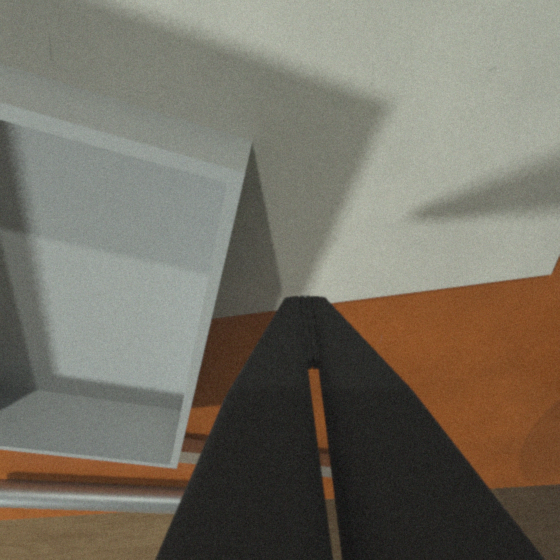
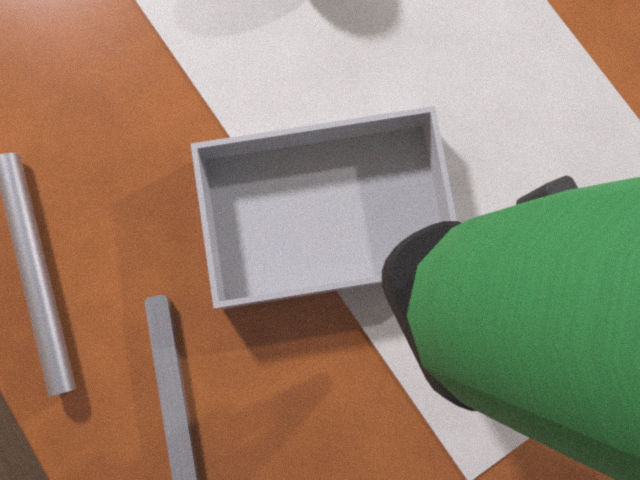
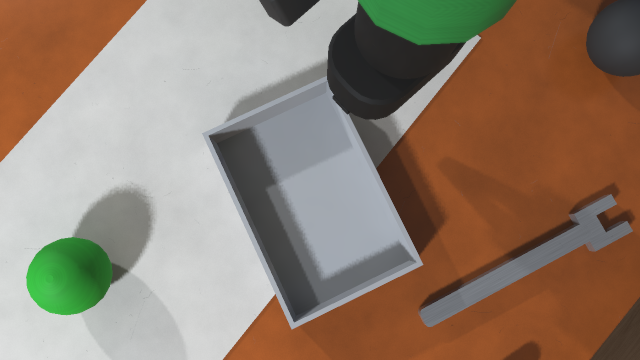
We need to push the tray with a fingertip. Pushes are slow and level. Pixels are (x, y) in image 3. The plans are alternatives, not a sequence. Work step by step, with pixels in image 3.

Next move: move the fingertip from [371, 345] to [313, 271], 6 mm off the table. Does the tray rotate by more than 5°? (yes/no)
Center of mass: [311, 200]
Looking along the push, its line passes 38 mm left of the center of mass.
Pushing on the left turns it clockwise.
Answer: yes

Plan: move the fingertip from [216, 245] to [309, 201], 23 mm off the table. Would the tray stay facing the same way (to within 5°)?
Center of mass: [311, 200]
Looking along the push, its line passes 1 mm right of the center of mass.
That leaves almost no lever to turn it.
Answer: Yes.

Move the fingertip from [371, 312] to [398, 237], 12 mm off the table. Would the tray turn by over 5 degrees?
Center of mass: [311, 200]
Looking along the push, its line passes 81 mm right of the center of mass.
Pushing on the right turns it counterclockwise.
Answer: Yes.

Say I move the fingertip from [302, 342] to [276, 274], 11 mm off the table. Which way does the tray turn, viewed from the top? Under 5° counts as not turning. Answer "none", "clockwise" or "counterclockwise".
Center of mass: [311, 200]
Looking along the push, its line passes 52 mm left of the center of mass.
Pushing on the left turns it clockwise.
Answer: clockwise

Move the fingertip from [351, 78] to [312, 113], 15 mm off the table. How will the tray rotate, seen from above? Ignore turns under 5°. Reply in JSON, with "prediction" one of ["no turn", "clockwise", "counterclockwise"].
Center of mass: [311, 200]
Looking along the push, its line passes 56 mm right of the center of mass.
Pushing on the right turns it counterclockwise.
Answer: {"prediction": "counterclockwise"}

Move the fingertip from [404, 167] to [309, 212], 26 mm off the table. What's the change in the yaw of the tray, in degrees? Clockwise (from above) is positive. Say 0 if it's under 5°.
Center of mass: [311, 200]
Looking along the push, its line passes 10 mm left of the center of mass.
Pushing on the left turns it clockwise.
Answer: 15

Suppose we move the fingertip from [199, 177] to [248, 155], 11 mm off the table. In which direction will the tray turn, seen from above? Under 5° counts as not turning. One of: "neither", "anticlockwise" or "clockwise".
Center of mass: [311, 200]
Looking along the push, its line passes 60 mm left of the center of mass.
Pushing on the left turns it clockwise.
Answer: clockwise
